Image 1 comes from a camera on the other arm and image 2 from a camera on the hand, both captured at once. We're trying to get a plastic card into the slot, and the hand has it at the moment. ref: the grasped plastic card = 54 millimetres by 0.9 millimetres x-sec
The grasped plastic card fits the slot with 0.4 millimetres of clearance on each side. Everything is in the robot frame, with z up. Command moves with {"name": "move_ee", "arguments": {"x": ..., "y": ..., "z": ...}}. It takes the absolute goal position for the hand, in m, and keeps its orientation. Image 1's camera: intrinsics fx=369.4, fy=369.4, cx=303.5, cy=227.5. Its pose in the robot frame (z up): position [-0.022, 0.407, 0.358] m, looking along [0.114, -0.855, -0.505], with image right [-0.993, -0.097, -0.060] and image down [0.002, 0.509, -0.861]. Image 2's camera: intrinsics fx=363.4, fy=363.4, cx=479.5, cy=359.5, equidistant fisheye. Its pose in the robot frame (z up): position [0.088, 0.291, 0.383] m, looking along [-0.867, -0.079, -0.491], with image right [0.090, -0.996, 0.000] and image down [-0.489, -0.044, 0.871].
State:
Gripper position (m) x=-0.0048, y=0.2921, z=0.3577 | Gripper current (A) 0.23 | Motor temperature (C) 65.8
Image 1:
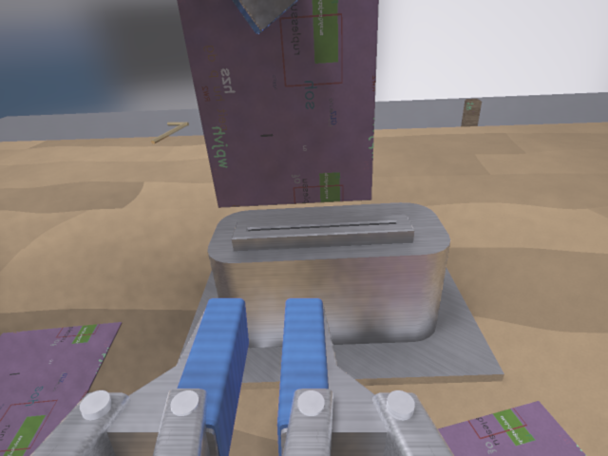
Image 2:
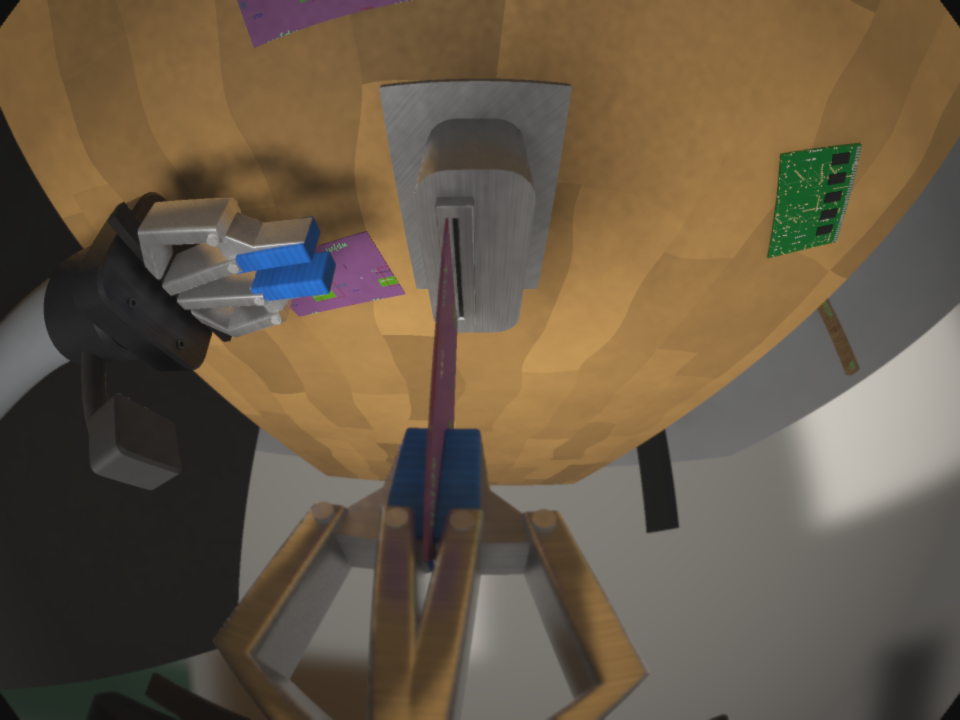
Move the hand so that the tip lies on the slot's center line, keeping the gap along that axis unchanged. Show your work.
Now at x=-0.0048, y=0.2921, z=0.3577
Move by x=-0.0091, y=-0.0022, z=0.0000
x: -0.0048 - 0.0091 = -0.0139
y: 0.2921 - 0.0022 = 0.2899
z: 0.3577 + 0.0000 = 0.3577
=> {"name": "move_ee", "arguments": {"x": -0.0139, "y": 0.2899, "z": 0.3577}}

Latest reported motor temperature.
65.8 C

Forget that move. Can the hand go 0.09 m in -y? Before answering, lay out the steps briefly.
Now at x=-0.0048, y=0.2921, z=0.3577
Move by x=0.0000, y=-0.0900, z=0.0000
x: -0.0048 + 0.0000 = -0.0048
y: 0.2921 - 0.0900 = 0.2021
z: 0.3577 + 0.0000 = 0.3577
=> {"name": "move_ee", "arguments": {"x": -0.0048, "y": 0.2021, "z": 0.3577}}
